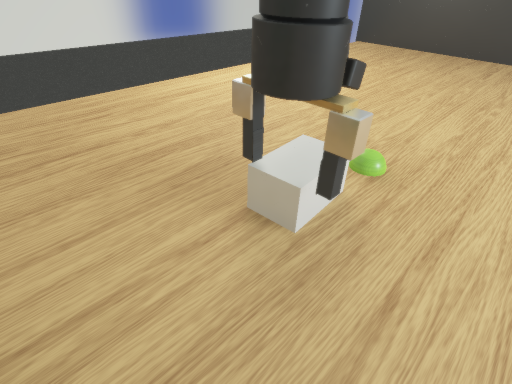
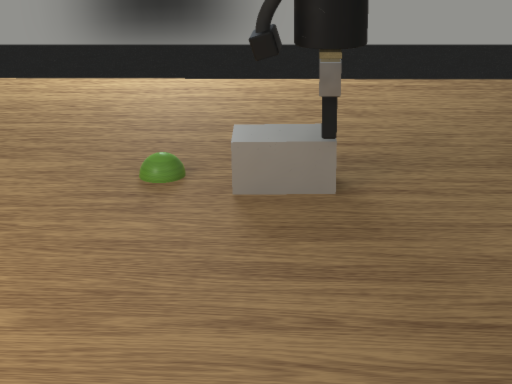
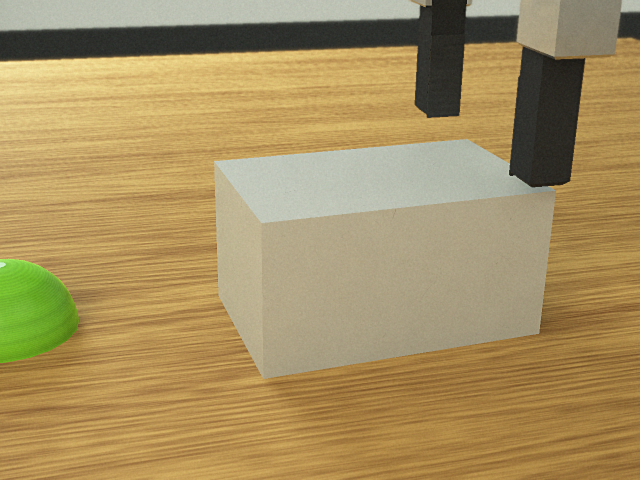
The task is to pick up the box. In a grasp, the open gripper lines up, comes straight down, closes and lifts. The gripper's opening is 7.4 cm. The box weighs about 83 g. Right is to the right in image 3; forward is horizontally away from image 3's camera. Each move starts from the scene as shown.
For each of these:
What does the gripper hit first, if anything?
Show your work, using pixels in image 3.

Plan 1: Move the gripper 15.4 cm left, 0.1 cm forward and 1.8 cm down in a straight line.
Path of the gripper's tip: [481, 142] to [64, 182]
Height above the table: 5.7 cm to 4.0 cm
After 3.9 cm, a finger hits the box at [430, 183].
Answer: The box

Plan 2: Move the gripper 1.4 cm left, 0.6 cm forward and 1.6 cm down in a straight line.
Path of the gripper's tip: [481, 142] to [438, 178]
Height above the table: 5.7 cm to 4.1 cm
After 0.7 cm, a finger hits the box at [531, 184].
Answer: The box
